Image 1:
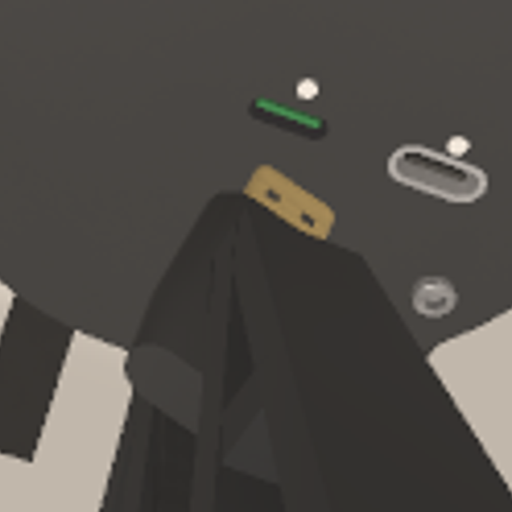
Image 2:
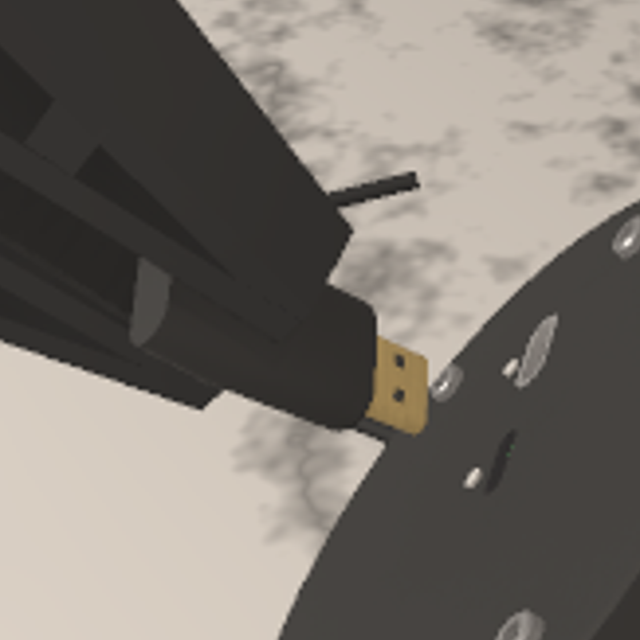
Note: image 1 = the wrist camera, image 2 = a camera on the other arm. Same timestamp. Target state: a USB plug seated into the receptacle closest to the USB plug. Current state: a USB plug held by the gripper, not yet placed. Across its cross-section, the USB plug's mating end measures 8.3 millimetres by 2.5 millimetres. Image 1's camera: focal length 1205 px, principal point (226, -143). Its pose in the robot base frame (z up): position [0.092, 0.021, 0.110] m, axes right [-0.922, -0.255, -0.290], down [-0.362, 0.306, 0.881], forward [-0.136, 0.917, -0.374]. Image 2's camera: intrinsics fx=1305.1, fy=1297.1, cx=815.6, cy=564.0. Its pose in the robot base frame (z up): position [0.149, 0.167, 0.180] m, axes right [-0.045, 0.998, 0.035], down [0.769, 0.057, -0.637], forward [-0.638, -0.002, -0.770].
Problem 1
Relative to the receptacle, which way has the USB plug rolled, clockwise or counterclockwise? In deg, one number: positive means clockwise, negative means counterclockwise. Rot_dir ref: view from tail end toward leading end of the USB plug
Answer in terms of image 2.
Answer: 3

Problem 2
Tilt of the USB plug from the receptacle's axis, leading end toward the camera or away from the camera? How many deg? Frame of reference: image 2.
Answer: 17 degrees away

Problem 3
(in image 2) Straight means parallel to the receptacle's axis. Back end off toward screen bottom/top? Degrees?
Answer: Toward screen bottom, 11°

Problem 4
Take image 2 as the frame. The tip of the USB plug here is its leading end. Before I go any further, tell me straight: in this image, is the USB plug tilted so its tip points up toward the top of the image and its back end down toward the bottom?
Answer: Yes
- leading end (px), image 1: (294, 194)
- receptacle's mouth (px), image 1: (288, 119)
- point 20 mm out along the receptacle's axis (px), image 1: (298, 268)
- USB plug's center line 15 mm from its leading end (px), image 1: (239, 304)
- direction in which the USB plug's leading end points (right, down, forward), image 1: [0.34, -0.34, 0.88]
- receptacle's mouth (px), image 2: (500, 461)
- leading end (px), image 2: (420, 396)
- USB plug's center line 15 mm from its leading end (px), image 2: (274, 333)
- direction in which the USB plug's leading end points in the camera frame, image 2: [0.60, 0.26, 0.76]
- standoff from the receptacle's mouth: 10 mm
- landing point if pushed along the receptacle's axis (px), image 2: (505, 455)
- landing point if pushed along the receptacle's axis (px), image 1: (290, 125)

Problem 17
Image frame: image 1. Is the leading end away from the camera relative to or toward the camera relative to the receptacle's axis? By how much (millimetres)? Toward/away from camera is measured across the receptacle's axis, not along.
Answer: 1 mm away

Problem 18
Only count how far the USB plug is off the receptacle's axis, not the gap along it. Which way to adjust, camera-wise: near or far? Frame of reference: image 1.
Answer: Near.
